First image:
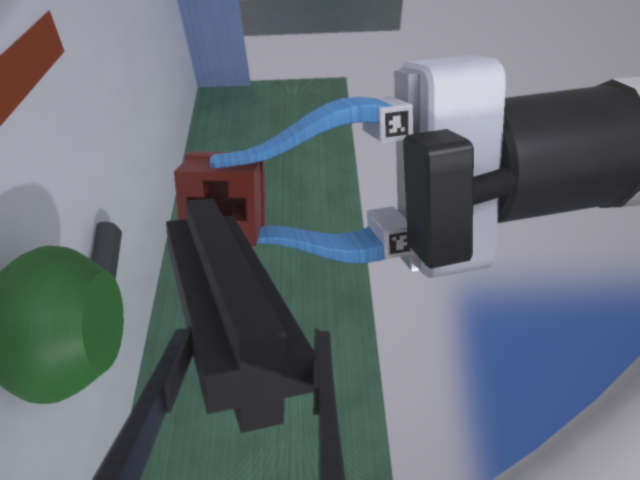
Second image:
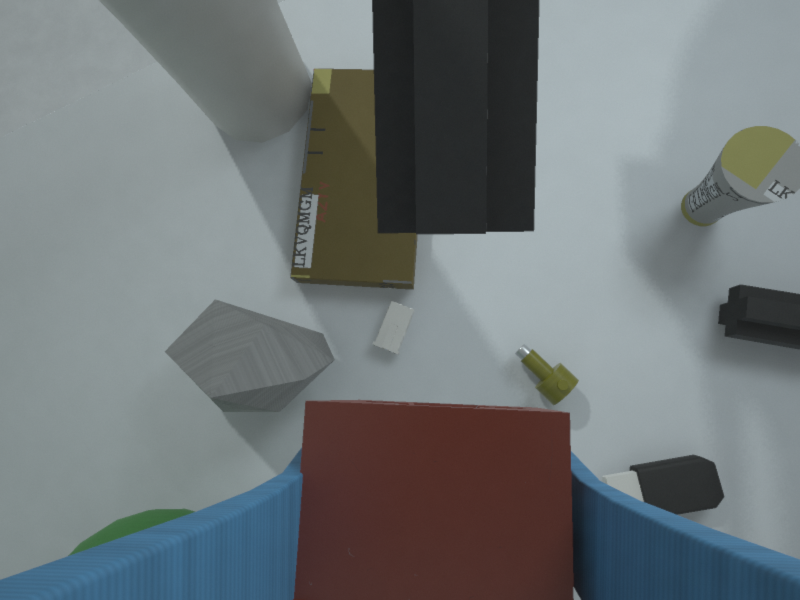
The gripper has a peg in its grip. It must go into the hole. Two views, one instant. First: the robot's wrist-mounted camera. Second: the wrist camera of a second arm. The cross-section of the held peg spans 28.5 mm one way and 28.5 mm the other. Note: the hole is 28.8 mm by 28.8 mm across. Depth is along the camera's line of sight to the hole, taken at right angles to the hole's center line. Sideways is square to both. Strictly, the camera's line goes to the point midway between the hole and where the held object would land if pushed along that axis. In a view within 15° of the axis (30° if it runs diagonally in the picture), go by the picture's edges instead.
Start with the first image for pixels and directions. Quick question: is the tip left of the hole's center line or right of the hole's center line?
Left
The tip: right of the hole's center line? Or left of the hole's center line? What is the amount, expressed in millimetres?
Left, 1.5 mm
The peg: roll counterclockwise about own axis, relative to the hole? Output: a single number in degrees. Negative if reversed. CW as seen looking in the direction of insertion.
-1.5
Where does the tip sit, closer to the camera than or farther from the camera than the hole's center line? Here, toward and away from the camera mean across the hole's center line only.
Closer
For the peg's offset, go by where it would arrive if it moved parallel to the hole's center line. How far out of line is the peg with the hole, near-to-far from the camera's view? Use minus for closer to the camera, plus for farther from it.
-1.5 mm
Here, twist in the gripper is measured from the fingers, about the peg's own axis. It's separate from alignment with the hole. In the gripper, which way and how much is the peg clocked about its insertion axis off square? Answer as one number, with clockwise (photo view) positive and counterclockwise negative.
1.6°
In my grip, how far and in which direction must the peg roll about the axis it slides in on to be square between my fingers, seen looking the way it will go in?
1.6° counterclockwise
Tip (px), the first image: (200, 230)
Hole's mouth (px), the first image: (216, 210)
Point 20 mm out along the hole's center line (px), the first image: (208, 224)
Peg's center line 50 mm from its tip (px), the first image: (221, 282)
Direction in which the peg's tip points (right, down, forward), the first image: [-0.34, -0.38, 0.86]
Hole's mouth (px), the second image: (440, 404)
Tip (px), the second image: (455, 231)
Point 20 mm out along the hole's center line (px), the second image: (443, 296)
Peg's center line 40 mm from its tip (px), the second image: (455, 9)
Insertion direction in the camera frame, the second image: [-0.04, 0.98, -0.19]
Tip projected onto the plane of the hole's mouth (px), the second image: (451, 405)
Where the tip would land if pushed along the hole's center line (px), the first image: (215, 206)
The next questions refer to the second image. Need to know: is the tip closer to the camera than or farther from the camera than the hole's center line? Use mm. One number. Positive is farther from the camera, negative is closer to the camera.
0.4
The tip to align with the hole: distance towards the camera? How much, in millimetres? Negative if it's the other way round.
0.4
